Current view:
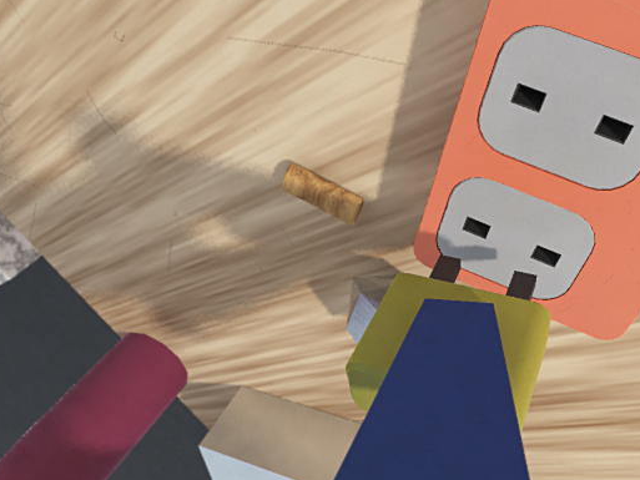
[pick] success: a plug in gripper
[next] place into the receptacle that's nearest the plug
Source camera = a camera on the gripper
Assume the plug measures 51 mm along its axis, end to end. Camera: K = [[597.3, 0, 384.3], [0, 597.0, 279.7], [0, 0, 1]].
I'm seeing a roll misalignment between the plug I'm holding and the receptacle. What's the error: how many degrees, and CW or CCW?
15.2° CCW
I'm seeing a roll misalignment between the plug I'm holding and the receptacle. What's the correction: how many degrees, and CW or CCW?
15.2° CW
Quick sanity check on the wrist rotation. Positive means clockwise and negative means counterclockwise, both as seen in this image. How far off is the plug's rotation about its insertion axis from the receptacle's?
-15.2°
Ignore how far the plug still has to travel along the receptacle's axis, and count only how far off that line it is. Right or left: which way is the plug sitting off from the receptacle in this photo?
left
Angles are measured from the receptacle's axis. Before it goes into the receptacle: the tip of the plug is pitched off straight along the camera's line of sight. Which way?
Toward the lens
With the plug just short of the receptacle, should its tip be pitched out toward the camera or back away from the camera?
Back away from the camera
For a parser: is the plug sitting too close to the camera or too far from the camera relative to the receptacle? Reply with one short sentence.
It is too far from the camera.
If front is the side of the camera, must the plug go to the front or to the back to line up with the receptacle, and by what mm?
To the front, 3 mm.
